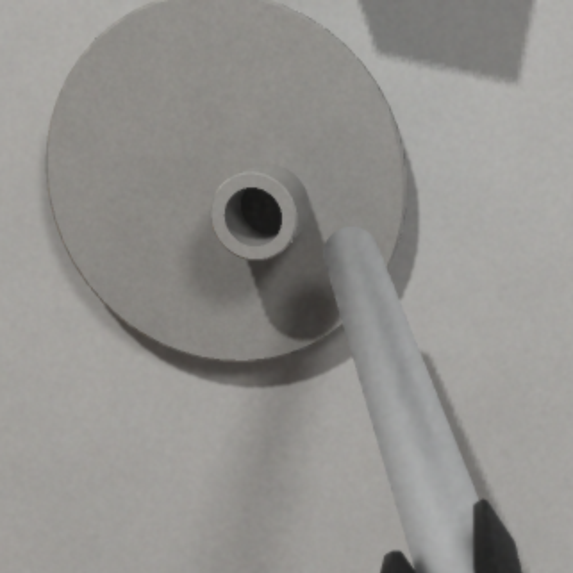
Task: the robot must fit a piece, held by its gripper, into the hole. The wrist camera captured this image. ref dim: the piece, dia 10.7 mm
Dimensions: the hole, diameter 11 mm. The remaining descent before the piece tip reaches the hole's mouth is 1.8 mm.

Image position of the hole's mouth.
x=253, y=217

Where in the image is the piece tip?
x=351, y=253

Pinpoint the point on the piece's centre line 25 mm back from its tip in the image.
x=369, y=307

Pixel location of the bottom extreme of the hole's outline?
x=255, y=246

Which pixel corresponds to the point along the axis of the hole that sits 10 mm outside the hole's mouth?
x=244, y=223

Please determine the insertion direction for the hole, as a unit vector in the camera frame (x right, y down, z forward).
[-0.02, -0.36, 0.93]

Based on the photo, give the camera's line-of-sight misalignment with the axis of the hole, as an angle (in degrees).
11

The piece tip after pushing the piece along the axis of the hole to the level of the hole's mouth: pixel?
x=351, y=252

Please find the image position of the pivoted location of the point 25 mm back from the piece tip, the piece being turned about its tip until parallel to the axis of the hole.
x=339, y=274

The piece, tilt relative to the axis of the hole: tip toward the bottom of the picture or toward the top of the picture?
up

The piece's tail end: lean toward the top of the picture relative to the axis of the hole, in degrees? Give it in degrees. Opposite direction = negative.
-14

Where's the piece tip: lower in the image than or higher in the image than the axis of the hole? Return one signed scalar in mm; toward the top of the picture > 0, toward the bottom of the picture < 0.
-6.6

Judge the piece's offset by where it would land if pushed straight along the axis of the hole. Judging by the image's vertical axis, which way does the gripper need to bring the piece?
Up

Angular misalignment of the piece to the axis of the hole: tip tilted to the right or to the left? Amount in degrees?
11 deg left

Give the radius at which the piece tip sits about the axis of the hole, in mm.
19.6
